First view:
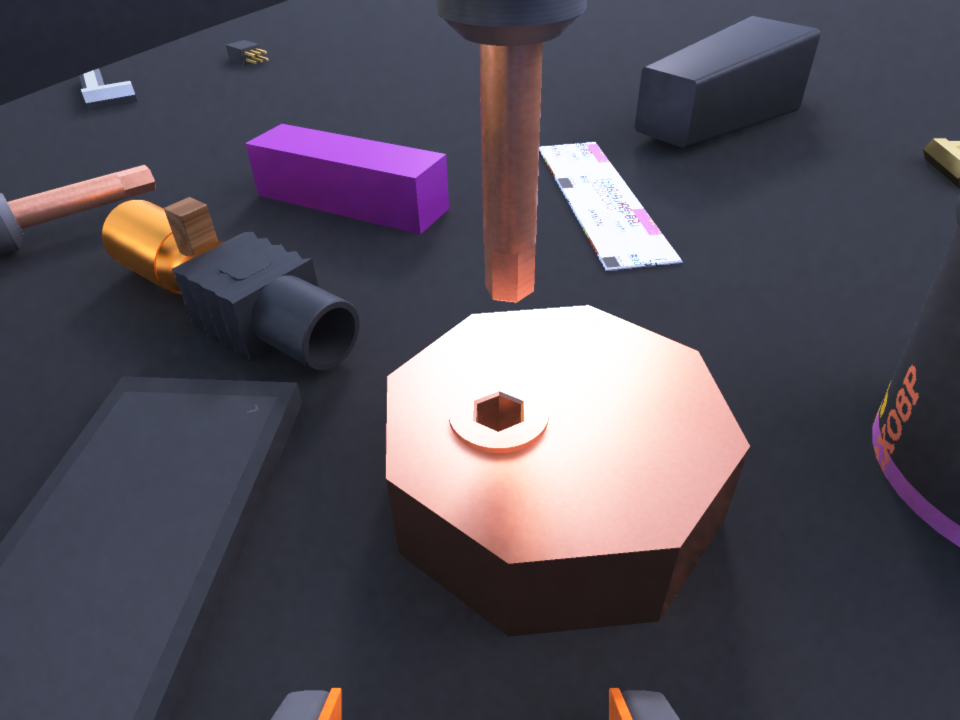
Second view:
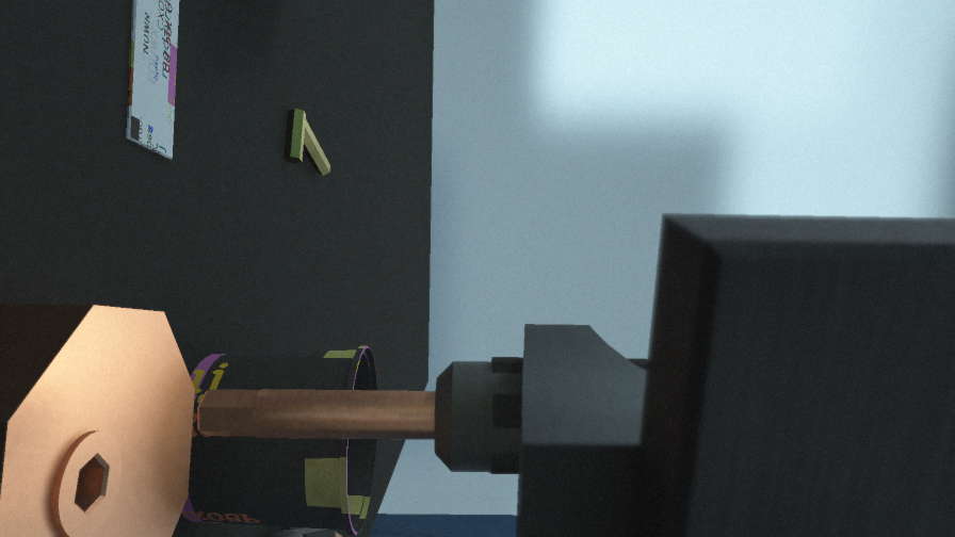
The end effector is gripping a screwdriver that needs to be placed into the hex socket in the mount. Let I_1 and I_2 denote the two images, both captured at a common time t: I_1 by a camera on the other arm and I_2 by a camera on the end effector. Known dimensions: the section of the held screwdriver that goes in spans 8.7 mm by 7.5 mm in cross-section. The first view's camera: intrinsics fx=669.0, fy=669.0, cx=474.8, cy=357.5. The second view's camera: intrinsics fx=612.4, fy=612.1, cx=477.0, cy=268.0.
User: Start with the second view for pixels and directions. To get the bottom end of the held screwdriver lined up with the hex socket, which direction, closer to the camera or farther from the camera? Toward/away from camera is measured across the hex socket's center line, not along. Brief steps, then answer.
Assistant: The second view: tip at (205, 412), hex socket at (92, 483)
The first view: tip at (509, 290), hex socket at (498, 410)
Let g be the gap along the axis, d the offset away from the second view's camera, and s the offset downward in the second view
s ≈ -12.3 mm
In the second view it looks 15.4 mm out along the axis: 0.87 g + 0.49 d + 0.03 s = 15.4
In the first view it looks 2.0 mm across the axis (right is positive): 1.0 d - 0.06 s = 2.0
Solving: g = 17.4 mm, d = 1.3 mm
Final answer: closer
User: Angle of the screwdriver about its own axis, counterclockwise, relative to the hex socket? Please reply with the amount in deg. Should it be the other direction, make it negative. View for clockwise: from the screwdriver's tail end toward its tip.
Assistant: 18
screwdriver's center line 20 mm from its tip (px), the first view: (509, 184)
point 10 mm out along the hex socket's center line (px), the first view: (498, 368)
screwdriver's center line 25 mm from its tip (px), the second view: (343, 414)
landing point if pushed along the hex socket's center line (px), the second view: (109, 411)
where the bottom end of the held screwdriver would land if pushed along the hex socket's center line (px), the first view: (509, 365)
